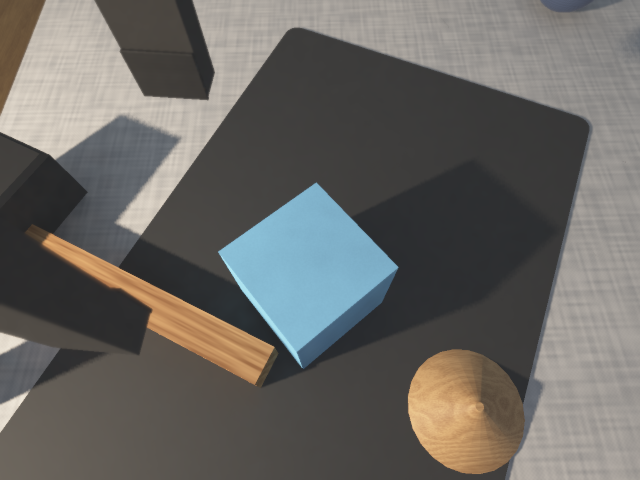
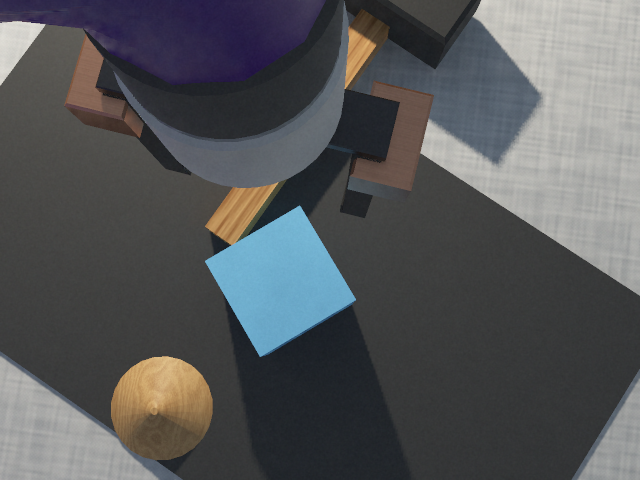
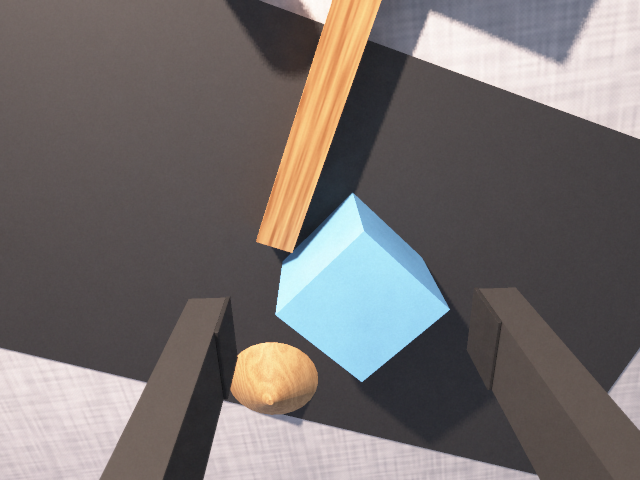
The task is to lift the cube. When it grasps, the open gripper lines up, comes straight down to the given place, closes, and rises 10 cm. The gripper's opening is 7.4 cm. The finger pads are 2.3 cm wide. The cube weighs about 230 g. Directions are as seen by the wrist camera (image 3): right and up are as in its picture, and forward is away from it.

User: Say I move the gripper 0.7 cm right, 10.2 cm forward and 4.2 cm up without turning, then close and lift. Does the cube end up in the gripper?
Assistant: No.

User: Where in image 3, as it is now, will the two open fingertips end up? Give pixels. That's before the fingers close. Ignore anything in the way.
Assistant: [283, 213] and [420, 208]
